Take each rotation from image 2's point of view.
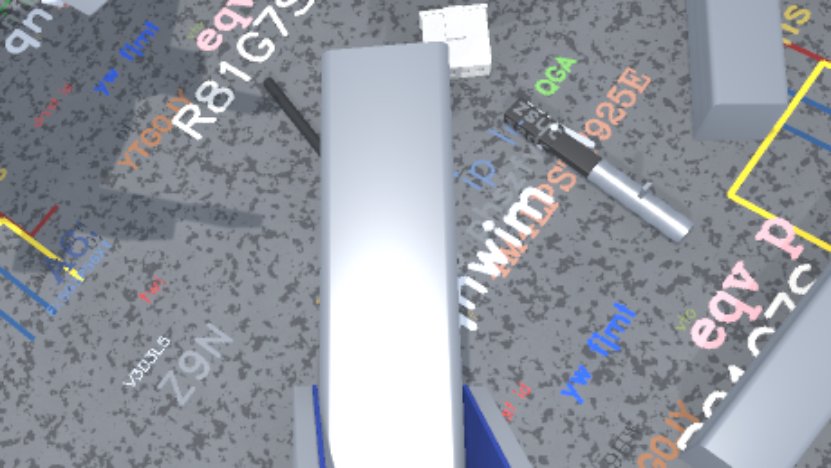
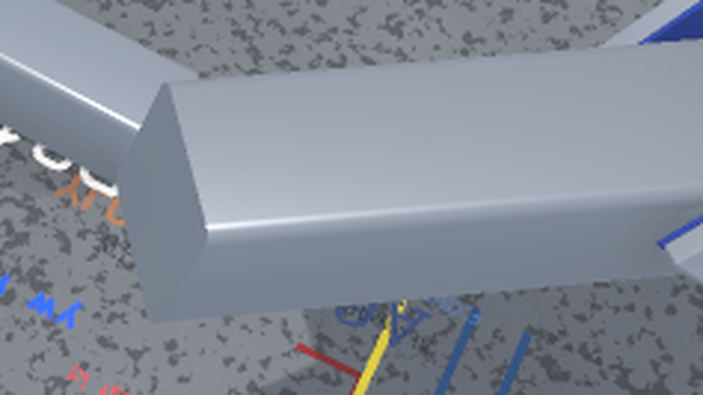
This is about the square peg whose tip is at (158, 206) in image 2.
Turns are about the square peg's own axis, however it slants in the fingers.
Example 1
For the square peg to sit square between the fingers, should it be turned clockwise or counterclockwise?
Counterclockwise
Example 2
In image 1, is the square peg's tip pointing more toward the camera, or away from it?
Away
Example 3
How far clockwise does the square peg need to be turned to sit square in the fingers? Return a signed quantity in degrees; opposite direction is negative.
-9.6
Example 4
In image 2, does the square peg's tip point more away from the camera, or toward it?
Toward
